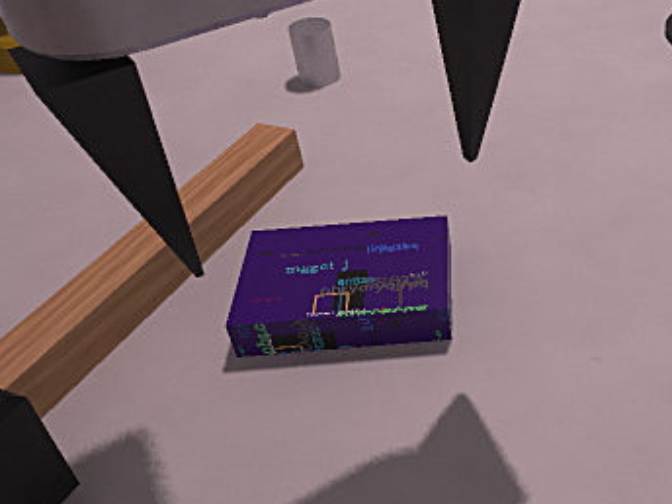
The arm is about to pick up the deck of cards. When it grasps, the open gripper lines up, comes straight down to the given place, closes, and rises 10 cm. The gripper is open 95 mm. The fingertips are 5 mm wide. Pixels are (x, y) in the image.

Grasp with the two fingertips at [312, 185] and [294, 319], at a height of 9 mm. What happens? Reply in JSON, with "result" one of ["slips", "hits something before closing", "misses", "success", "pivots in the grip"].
{"result": "hits something before closing"}
